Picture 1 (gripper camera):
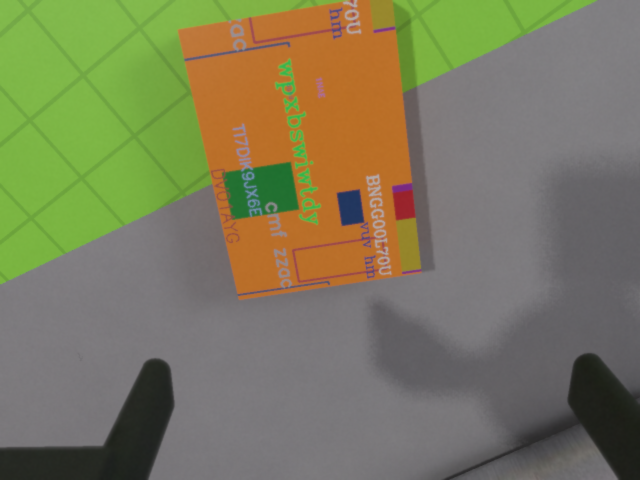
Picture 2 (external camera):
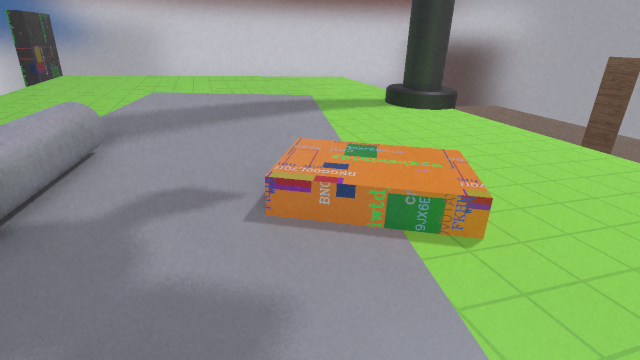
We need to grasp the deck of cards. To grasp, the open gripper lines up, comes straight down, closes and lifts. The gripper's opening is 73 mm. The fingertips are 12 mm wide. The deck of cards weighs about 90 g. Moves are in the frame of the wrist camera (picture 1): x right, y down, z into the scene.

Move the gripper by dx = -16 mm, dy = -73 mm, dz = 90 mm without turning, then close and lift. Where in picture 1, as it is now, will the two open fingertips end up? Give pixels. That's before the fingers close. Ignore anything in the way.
(193, 102) and (410, 100)

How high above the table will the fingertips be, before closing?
7 mm

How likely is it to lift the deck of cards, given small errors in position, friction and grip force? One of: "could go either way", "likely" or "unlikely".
likely

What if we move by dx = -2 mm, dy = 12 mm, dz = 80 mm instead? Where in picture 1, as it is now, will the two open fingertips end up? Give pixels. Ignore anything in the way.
(230, 359) and (457, 356)

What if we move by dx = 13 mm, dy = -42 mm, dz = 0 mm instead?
(245, 156) and (639, 152)

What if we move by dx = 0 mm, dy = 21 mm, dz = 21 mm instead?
(197, 458) and (528, 454)
